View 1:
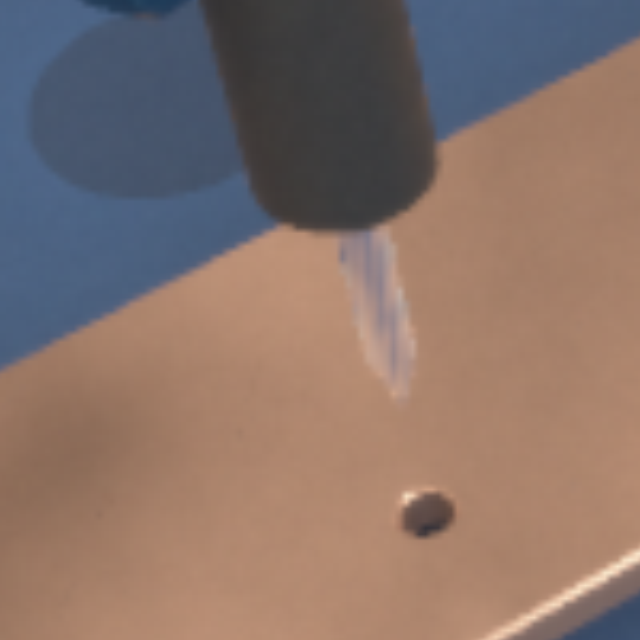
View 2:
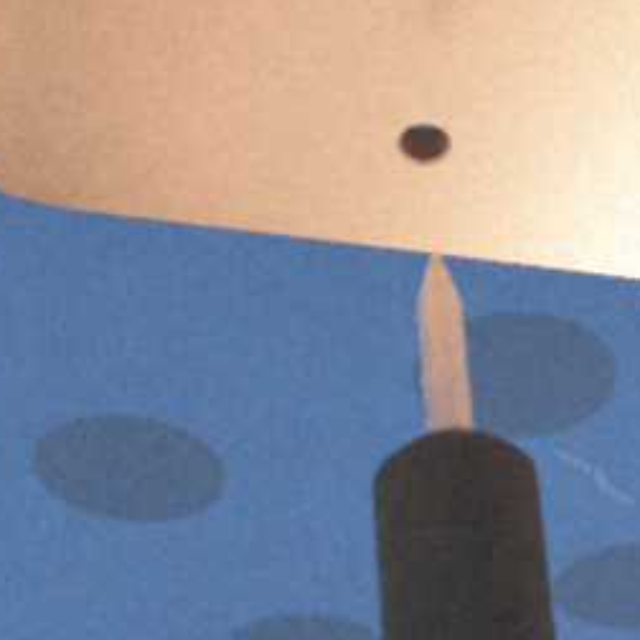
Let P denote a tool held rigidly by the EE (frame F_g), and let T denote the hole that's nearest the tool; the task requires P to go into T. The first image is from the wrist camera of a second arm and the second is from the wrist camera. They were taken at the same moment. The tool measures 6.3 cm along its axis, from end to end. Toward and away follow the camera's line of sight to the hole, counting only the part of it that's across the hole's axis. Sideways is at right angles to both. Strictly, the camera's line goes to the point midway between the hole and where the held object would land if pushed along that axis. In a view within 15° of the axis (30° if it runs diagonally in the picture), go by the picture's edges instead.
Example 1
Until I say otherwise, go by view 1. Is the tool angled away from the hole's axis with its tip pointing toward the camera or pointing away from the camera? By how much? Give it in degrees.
3° toward

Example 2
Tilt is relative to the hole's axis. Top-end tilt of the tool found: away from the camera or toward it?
The top end is tilted 3° away from the camera.

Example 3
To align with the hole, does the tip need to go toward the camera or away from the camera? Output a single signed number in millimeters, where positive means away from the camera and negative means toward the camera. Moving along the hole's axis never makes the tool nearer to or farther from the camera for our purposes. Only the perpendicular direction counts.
0

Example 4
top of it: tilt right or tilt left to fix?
left

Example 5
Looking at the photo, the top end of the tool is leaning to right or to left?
right

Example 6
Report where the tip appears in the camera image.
(403, 404)

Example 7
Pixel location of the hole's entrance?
(426, 512)

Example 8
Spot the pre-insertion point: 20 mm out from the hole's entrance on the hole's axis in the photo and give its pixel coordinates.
(362, 315)

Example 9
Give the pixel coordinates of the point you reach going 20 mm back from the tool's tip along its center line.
(347, 178)

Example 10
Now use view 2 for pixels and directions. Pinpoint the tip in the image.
(434, 253)

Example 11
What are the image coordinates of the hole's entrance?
(424, 145)

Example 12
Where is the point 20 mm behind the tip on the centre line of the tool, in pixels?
(454, 474)

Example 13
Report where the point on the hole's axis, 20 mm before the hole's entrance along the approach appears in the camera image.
(423, 356)

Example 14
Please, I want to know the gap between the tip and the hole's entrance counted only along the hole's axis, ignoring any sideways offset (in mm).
11

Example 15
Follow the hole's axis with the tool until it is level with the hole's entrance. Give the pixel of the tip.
(434, 144)

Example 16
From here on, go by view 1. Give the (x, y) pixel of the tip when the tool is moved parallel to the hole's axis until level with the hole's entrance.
(435, 504)
